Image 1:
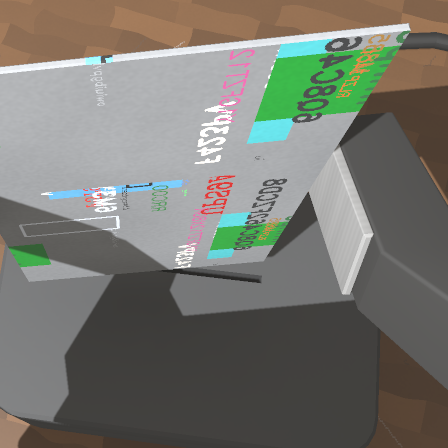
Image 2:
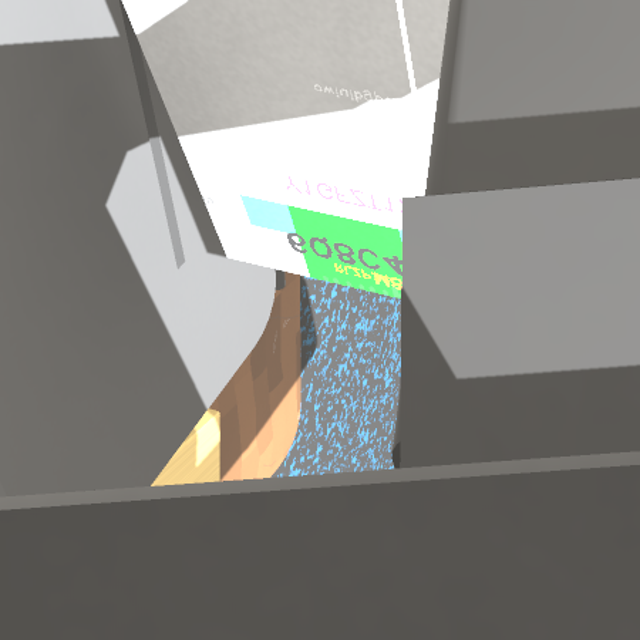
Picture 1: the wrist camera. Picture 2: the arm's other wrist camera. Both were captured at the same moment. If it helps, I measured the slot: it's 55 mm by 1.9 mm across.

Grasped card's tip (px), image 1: (144,270)
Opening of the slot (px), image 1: (144,265)
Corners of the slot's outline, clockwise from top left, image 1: (33,248), (259,275), (259,283), (32,256)
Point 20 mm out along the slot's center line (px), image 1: (149,238)
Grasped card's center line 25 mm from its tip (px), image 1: (146,235)
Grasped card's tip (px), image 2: (163,97)
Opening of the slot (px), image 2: (141,80)
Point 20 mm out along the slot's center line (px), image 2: (299,115)
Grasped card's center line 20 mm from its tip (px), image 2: (323,128)
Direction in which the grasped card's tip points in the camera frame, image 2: [-0.94, -0.23, 0.26]
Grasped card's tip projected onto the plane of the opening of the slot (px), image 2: (130,90)
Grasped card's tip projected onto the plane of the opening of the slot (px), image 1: (144,274)
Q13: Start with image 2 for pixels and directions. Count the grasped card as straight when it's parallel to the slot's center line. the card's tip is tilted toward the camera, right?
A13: no
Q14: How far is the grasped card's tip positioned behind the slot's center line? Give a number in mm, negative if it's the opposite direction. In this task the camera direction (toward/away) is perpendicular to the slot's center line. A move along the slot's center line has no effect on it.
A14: -1.8
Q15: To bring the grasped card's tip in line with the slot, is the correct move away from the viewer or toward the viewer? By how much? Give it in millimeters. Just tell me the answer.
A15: 1.8 mm away
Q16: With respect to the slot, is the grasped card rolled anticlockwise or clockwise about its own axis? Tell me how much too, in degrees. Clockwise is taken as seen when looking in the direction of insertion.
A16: 12 degrees anticlockwise
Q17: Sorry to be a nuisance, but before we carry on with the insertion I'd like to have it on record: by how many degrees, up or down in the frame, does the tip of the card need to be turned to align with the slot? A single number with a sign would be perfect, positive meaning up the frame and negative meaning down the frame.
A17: +2°
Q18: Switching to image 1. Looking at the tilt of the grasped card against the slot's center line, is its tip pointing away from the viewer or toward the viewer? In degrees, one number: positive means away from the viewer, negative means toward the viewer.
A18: 1
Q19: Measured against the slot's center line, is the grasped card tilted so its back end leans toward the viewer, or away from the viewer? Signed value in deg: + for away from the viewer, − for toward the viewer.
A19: -1
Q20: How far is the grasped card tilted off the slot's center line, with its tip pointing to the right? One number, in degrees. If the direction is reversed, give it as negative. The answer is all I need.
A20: 2
